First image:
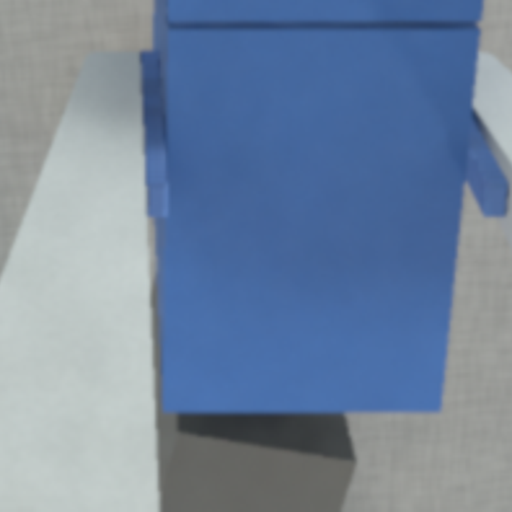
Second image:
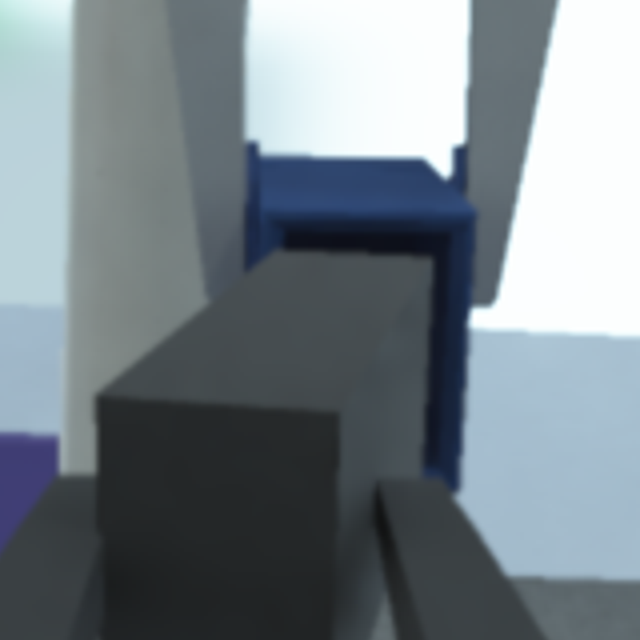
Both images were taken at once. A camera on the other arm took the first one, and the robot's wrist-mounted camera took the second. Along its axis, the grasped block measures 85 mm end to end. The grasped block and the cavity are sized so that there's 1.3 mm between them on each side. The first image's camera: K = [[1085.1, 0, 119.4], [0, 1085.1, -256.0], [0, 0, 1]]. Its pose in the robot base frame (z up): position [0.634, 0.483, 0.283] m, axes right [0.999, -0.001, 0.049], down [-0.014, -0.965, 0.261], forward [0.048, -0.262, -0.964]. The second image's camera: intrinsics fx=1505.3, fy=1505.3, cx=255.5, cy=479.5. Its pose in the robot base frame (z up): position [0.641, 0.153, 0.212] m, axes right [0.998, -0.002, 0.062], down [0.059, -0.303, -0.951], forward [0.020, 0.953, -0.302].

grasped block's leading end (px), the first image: (251, 335)
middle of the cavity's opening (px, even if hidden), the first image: (275, 272)
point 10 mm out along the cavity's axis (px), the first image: (272, 332)
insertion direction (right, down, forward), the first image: [0.00, -0.96, -0.28]
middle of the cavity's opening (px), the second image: (363, 356)
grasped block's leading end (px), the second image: (348, 372)
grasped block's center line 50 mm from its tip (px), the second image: (285, 472)
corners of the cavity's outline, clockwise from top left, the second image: (283, 232), (453, 234), (440, 473), (278, 471)
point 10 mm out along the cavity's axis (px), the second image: (368, 372)
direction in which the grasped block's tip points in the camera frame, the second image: [0.20, -0.30, 0.93]
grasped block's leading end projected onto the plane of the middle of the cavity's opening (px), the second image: (344, 355)
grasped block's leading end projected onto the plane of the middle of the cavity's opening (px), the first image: (253, 272)

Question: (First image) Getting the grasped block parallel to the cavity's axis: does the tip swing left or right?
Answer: left

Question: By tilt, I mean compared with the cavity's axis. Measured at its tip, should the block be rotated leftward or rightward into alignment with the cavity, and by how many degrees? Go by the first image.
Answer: Leftward, 11.5°

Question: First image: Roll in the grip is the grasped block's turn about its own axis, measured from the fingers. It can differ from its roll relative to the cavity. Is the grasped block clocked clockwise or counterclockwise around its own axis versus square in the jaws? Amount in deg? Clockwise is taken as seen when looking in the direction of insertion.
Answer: clockwise, 0.1°

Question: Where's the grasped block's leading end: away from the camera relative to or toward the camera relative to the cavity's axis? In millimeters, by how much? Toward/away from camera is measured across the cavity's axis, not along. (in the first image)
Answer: toward, 0.6 mm

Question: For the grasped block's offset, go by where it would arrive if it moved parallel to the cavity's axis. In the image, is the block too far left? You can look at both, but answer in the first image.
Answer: Yes

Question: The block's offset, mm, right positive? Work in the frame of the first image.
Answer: -2.8 mm

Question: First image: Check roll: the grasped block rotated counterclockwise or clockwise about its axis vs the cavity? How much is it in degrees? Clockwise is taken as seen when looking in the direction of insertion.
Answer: 0.0°

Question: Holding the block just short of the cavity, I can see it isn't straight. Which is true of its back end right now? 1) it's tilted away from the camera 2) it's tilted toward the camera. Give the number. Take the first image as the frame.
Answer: 2

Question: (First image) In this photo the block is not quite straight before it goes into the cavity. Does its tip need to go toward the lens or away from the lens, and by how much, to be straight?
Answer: Toward the lens, 2.8°

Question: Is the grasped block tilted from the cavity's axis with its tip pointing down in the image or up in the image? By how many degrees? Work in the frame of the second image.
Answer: down, 1.1°

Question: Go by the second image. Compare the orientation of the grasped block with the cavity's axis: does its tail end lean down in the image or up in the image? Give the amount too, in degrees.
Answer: up, 1.1°
